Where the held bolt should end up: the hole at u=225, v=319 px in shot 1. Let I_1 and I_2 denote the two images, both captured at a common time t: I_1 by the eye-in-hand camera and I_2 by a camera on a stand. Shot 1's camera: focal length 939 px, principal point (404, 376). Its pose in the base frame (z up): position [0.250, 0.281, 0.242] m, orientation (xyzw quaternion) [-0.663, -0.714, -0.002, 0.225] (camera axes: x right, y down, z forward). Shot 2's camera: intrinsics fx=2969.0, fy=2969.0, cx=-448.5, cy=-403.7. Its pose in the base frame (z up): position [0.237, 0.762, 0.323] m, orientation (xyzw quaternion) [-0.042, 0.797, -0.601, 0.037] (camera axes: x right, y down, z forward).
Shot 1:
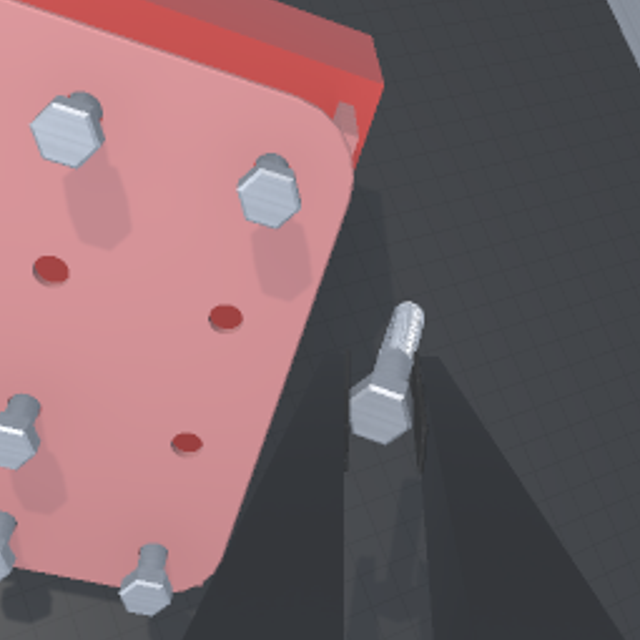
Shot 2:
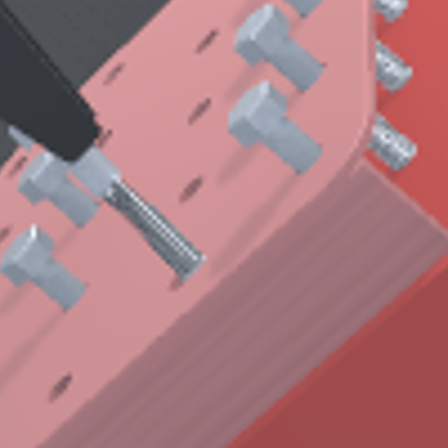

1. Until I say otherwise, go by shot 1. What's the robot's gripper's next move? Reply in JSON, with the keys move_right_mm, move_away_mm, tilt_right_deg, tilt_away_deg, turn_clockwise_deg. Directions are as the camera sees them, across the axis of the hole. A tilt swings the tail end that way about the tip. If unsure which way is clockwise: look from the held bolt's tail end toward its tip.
{"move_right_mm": -34.1, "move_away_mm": 5.2, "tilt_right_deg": 13, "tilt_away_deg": 3, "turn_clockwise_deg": 0}

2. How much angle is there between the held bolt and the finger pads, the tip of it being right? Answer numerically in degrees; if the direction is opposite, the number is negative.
10.6
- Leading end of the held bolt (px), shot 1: (409, 316)
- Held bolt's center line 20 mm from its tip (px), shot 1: (393, 367)
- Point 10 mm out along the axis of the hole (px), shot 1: (221, 345)
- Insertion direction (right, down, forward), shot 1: [-0.09, -0.53, 0.84]
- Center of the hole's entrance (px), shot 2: (181, 277)
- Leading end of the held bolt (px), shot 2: (195, 269)
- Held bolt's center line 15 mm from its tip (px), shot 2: (124, 200)
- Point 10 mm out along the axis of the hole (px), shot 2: (136, 238)
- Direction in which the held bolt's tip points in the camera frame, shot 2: [0.70, 0.68, -0.23]
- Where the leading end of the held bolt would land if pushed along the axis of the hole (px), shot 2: (240, 308)
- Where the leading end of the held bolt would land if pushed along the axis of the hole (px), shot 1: (404, 293)
